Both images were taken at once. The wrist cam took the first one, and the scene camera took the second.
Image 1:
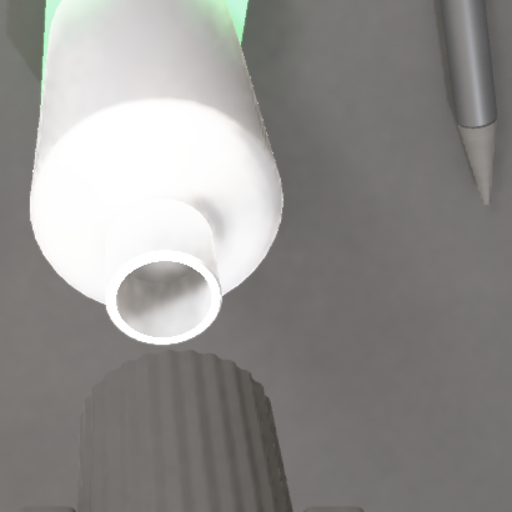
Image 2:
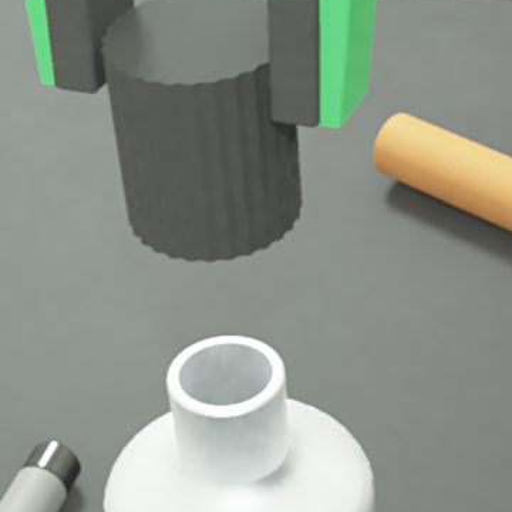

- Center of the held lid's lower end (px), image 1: [176, 424]
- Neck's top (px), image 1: [163, 300]
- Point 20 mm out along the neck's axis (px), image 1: [170, 375]
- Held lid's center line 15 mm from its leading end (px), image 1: [183, 503]
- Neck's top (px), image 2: [225, 373]
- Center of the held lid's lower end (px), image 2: [214, 208]
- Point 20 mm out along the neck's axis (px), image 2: [215, 285]
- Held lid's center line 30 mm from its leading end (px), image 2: [197, 46]
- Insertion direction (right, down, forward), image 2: [0.08, 0.74, 0.67]
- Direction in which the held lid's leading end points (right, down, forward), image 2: [0.08, 0.74, 0.67]
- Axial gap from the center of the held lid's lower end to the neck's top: 33.9 mm
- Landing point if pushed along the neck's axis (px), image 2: [231, 363]
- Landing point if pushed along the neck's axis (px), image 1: [164, 287]
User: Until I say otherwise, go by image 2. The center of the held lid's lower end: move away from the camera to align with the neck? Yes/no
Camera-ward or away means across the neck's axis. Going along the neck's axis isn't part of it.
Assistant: No
